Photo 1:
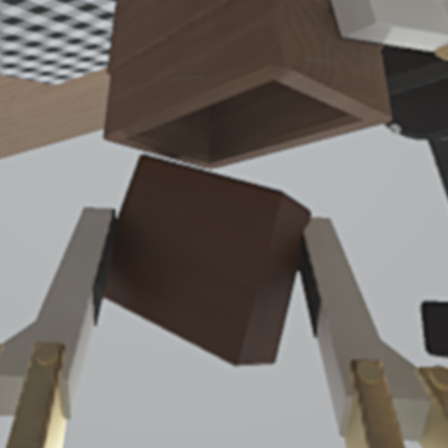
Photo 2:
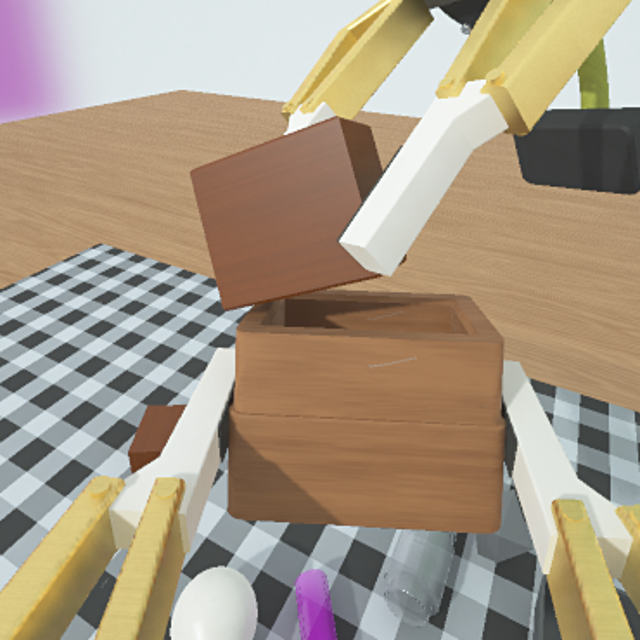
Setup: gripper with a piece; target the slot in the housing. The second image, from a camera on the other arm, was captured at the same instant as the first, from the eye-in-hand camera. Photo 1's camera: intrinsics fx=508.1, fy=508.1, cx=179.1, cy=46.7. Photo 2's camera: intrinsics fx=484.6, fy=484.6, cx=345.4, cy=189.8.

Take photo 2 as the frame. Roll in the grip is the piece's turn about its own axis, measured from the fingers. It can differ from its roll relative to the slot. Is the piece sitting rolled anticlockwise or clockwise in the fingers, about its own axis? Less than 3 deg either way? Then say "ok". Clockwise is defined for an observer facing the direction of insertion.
Anticlockwise

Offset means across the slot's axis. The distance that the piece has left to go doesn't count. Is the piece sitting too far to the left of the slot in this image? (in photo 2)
Yes

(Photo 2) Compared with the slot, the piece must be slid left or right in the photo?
Right

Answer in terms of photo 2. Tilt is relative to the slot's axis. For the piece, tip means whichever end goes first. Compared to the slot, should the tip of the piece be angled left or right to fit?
Left.

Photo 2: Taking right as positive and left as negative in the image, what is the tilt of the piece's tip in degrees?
17°

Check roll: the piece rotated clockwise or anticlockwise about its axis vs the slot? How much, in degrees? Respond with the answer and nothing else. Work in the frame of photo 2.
Clockwise, 20 deg

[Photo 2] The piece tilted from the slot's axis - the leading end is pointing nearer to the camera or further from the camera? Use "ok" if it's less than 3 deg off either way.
Nearer

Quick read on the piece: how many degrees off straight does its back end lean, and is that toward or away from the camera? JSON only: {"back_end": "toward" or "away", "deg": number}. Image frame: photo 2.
{"back_end": "away", "deg": 8}

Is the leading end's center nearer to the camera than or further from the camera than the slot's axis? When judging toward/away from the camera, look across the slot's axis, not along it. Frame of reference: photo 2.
Nearer

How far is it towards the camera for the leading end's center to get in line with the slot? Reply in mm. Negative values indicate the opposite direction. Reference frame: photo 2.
-10

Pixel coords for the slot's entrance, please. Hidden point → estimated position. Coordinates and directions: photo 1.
(234, 130)

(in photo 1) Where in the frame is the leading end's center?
(223, 179)

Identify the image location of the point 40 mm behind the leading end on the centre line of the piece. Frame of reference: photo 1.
(182, 314)

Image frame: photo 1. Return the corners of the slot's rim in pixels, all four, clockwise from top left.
(132, 139), (273, 84), (355, 120), (209, 161)

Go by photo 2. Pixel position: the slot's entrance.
(368, 310)

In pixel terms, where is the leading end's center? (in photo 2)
(317, 286)

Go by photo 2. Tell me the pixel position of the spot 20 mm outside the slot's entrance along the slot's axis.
(370, 248)

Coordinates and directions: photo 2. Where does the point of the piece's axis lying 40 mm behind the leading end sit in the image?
(283, 157)

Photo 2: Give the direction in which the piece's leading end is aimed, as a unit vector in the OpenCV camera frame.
[0.26, 0.96, -0.08]

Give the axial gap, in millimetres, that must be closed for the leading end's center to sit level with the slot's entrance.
10 mm

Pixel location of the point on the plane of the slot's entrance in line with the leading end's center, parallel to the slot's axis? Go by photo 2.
(316, 318)

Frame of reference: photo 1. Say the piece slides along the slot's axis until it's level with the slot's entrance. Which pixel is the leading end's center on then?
(223, 149)

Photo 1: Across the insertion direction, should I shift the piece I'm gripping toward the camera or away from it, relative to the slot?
I should shift it toward the camera.

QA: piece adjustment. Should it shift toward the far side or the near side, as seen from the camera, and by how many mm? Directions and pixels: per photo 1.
Near side, 18 mm

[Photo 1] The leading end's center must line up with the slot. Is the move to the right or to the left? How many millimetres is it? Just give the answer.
Right, 3 mm

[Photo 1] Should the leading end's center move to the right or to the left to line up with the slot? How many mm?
Right, 3 mm
